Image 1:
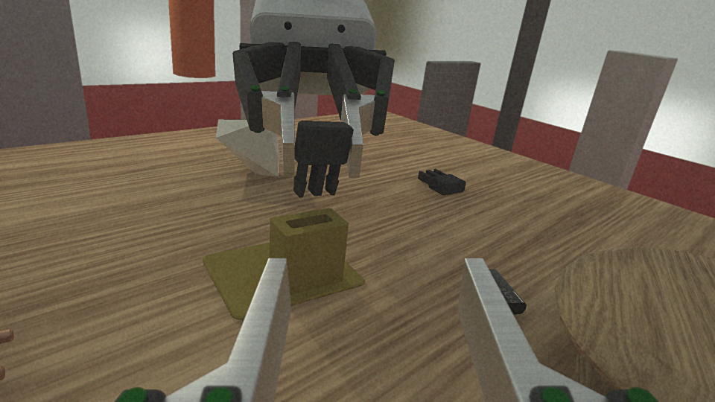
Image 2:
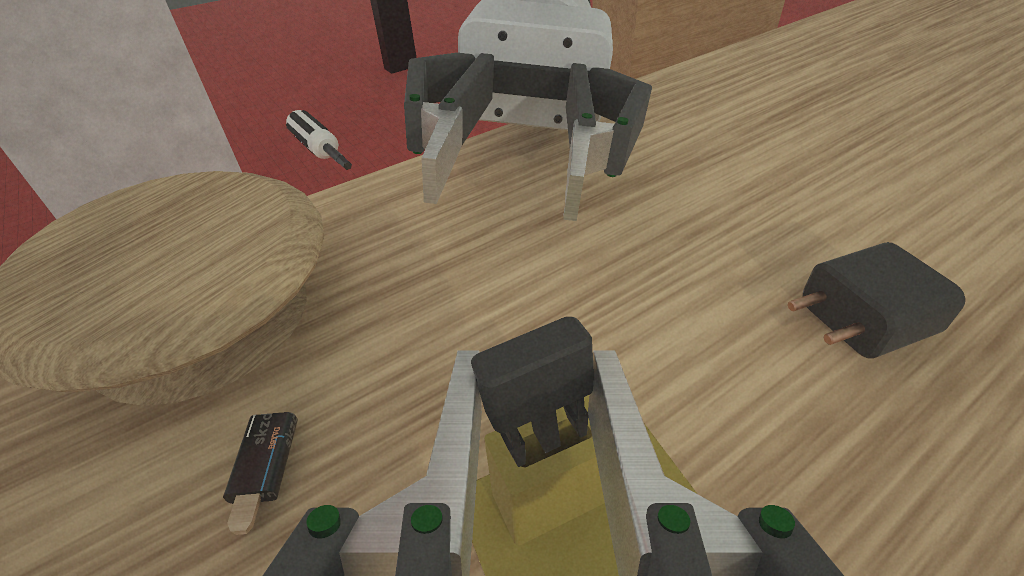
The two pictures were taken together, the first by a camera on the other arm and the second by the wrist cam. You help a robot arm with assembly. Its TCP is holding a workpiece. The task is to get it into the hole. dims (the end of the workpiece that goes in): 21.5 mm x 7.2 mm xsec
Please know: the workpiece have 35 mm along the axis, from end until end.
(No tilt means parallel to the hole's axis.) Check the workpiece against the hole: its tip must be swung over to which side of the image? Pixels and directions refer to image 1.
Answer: Right

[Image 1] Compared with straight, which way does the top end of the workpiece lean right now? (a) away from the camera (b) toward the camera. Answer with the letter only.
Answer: b

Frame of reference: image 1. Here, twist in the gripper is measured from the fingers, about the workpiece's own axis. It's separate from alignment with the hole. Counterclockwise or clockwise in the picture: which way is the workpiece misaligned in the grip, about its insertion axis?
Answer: counterclockwise

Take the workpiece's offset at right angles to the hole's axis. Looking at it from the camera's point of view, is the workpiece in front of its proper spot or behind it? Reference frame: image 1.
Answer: behind

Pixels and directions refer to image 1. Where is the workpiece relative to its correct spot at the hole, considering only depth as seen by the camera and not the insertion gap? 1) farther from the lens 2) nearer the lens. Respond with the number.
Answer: 1

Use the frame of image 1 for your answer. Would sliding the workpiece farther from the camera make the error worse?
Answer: Yes

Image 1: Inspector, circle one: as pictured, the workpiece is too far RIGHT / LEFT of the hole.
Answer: Right

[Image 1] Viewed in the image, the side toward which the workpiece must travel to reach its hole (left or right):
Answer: Left
